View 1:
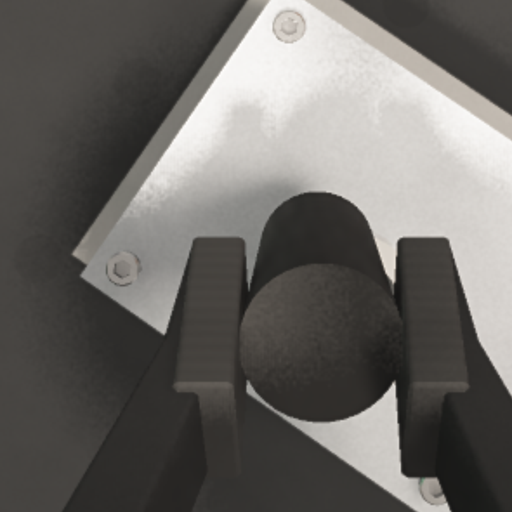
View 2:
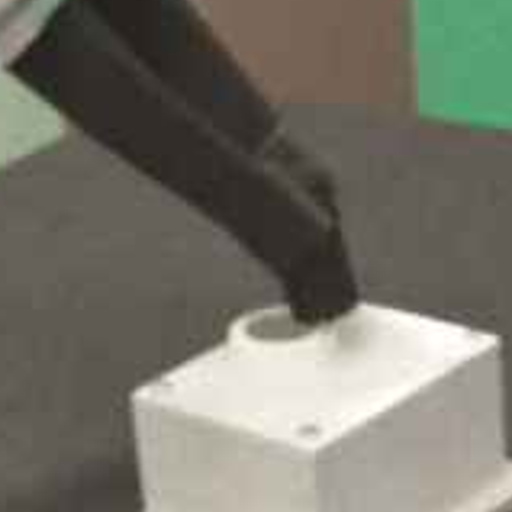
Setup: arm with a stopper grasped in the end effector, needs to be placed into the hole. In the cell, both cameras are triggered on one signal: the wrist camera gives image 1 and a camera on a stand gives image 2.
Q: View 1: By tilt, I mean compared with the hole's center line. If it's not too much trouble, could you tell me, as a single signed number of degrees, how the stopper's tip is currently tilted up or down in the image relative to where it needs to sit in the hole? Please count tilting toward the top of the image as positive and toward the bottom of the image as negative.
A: +11°
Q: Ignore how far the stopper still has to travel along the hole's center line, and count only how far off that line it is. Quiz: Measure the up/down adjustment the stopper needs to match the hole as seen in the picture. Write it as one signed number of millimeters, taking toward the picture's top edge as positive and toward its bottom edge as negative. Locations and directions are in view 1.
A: -11.6 mm
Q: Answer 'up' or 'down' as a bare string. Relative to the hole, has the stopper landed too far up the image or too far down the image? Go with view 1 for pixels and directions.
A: up
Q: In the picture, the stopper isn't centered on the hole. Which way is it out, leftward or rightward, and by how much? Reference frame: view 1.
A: Leftward, 4.1 mm
